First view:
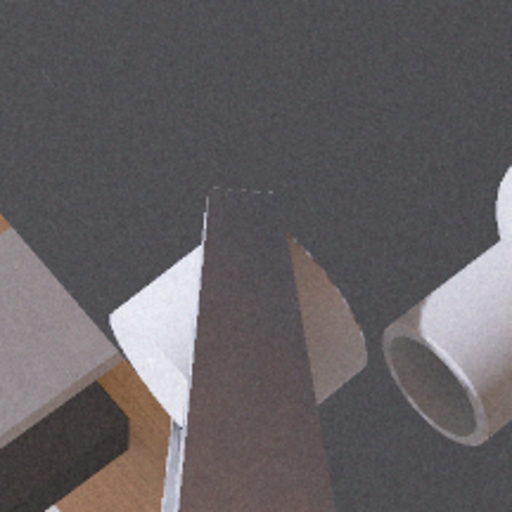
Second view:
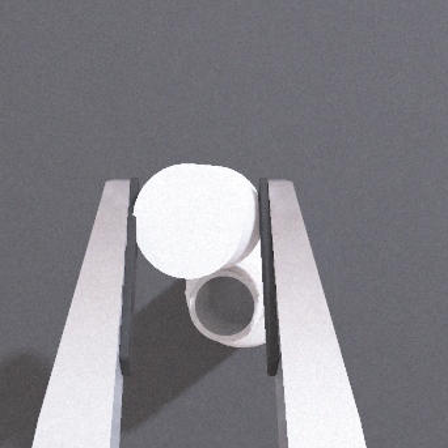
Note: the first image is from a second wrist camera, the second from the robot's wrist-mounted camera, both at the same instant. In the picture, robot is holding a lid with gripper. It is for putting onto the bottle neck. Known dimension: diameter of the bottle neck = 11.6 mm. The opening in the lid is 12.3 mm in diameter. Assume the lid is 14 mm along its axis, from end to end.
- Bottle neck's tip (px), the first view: (431, 386)
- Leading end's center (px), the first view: (303, 290)
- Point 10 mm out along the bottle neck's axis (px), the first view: (335, 462)
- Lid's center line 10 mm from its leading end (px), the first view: (209, 364)
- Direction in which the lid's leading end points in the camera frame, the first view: [0.76, -0.61, 0.22]
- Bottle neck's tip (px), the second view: (224, 306)
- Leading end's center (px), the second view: (213, 217)
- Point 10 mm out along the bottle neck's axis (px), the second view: (212, 316)
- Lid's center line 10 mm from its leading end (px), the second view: (194, 220)
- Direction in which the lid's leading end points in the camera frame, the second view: [0.29, -0.04, 0.96]
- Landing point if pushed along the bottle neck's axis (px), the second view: (214, 217)
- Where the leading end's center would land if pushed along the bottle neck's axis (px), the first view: (311, 284)
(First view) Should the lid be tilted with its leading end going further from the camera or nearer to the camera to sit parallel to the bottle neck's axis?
Further
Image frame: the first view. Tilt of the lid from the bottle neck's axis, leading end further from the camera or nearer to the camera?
Nearer
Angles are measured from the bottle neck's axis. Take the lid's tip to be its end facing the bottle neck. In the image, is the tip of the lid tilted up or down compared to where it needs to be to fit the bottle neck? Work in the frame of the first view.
up
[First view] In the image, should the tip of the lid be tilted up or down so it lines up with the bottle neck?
down
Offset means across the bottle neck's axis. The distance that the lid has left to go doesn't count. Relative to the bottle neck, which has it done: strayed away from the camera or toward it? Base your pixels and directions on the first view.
away
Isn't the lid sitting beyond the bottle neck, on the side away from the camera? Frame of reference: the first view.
Yes
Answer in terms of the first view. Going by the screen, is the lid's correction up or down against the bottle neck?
The correction is down on the screen.
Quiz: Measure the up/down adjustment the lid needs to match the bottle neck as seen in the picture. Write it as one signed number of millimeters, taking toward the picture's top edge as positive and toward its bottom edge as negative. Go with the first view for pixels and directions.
-12.3 mm
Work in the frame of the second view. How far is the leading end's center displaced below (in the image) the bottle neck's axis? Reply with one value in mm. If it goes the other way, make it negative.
-13.9
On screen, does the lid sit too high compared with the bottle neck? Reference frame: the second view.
Yes
